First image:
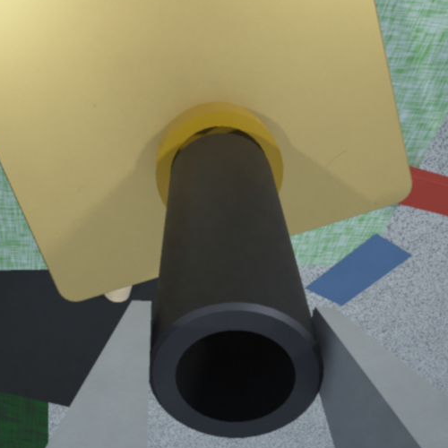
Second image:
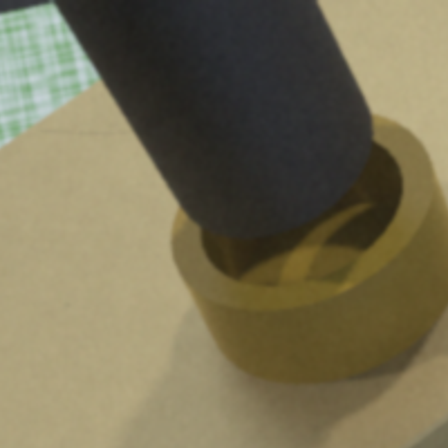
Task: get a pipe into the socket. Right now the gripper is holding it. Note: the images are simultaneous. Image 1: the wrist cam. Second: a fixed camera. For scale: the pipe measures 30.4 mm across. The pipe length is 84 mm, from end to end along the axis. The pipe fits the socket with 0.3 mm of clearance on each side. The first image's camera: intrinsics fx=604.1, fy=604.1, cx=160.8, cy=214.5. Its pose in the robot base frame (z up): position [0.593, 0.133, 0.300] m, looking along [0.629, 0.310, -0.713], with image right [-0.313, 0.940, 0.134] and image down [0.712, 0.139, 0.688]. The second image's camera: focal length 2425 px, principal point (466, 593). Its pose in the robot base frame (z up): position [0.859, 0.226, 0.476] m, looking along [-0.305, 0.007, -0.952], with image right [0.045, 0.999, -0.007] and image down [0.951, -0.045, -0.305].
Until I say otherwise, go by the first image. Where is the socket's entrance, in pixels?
(219, 174)
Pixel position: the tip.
(220, 181)
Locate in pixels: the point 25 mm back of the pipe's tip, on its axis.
(223, 220)
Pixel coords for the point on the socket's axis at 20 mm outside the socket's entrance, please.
(225, 195)
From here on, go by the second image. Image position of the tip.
(272, 151)
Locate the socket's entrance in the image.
(301, 207)
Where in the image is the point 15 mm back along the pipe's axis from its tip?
(233, 81)
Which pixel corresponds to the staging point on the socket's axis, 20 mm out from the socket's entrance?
(255, 105)
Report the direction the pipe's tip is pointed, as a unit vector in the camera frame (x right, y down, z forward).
[0.28, 0.48, 0.83]
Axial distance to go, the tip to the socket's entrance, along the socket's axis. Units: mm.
10.6 mm
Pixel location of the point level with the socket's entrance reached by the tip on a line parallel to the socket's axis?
(295, 204)
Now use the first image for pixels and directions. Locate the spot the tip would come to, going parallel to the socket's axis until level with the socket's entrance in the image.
(217, 171)
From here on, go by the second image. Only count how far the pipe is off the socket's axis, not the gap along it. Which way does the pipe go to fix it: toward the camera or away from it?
Toward the camera, 1.1 mm.
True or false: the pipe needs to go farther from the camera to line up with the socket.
False
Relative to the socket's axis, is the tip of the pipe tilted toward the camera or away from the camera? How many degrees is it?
Away, 6°
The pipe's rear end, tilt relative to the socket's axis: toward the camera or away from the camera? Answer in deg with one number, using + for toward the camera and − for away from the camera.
+6
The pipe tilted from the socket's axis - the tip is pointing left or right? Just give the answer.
Right
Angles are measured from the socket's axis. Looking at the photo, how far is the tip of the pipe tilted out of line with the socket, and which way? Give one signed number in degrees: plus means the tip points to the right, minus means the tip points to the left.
4°
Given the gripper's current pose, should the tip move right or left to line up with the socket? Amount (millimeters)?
Right, 0.5 mm
